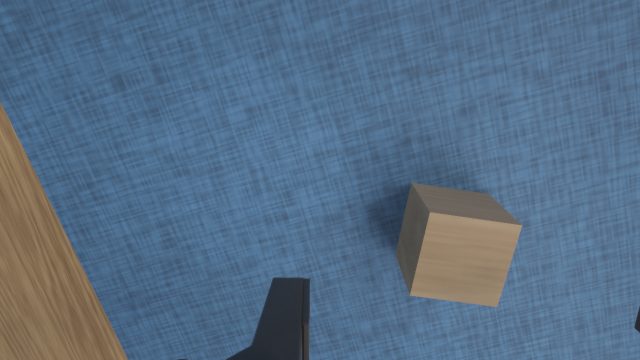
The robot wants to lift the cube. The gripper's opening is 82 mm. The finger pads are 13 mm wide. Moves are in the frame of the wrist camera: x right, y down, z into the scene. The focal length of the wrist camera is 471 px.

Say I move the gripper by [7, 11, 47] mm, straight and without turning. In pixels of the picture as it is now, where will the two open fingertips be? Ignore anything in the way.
[333, 297] and [569, 299]

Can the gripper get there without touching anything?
Yes.
